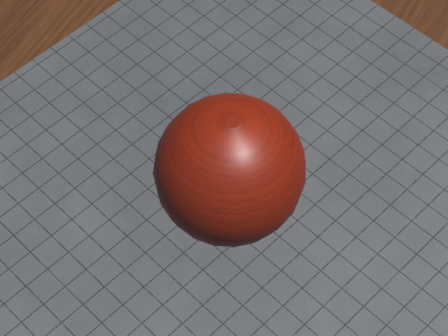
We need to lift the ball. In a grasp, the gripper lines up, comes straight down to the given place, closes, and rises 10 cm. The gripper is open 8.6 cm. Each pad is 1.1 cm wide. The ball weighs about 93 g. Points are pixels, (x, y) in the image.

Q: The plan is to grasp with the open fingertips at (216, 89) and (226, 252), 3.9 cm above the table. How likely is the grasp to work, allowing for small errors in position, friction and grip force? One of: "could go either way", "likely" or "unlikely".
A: likely
